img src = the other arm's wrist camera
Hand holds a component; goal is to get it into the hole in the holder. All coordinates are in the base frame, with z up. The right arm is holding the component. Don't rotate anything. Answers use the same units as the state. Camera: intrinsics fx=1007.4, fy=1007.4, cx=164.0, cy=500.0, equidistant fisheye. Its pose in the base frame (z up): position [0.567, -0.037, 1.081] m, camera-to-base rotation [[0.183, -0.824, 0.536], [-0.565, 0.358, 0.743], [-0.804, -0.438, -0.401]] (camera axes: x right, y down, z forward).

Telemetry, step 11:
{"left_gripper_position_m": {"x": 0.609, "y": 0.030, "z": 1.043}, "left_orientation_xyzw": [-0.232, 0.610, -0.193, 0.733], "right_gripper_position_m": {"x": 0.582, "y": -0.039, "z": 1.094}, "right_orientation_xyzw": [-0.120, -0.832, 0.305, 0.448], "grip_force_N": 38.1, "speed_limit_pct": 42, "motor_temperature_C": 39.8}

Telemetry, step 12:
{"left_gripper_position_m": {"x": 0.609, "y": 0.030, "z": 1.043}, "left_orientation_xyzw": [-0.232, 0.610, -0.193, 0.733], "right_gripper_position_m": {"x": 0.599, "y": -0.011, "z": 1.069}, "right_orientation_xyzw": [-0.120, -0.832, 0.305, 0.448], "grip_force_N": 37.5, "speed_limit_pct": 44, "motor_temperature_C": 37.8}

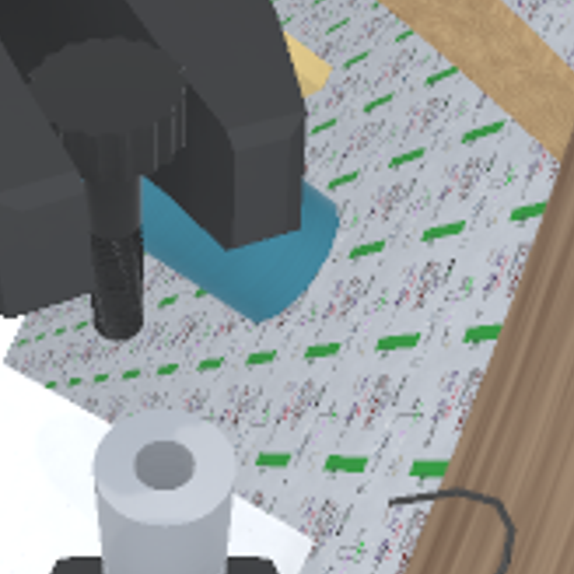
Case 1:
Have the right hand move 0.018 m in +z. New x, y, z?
{"x": 0.599, "y": -0.011, "z": 1.087}
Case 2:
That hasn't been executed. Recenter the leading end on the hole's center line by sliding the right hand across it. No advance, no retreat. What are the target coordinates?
{"x": 0.601, "y": -0.012, "z": 1.067}
